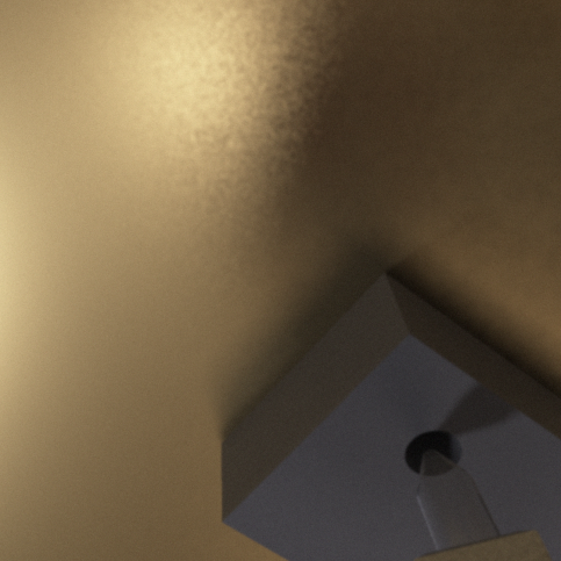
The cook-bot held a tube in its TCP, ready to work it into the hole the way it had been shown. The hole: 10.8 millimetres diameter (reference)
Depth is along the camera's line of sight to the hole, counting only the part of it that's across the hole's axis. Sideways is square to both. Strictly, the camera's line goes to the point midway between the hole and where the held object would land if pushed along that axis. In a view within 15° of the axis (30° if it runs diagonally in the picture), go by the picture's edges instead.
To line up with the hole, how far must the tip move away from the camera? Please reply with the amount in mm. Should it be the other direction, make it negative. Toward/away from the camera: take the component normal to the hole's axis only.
+3

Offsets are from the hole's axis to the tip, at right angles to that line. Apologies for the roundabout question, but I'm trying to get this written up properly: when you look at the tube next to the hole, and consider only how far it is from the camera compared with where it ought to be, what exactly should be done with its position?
Move it farther from the camera

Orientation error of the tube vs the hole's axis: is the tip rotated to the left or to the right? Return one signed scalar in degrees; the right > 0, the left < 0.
-3

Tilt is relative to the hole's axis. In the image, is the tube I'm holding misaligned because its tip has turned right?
No

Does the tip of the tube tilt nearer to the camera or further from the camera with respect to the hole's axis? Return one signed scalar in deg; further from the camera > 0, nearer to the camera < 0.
+2

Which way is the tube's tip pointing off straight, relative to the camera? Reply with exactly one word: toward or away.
away
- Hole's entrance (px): (433, 453)
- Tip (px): (429, 454)
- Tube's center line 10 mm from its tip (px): (447, 494)
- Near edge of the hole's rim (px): (425, 432)
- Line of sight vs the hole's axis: 44 degrees
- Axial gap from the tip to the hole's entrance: 3 mm
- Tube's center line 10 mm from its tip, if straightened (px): (445, 497)
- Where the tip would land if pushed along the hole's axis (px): (426, 444)
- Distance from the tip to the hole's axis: 3 mm
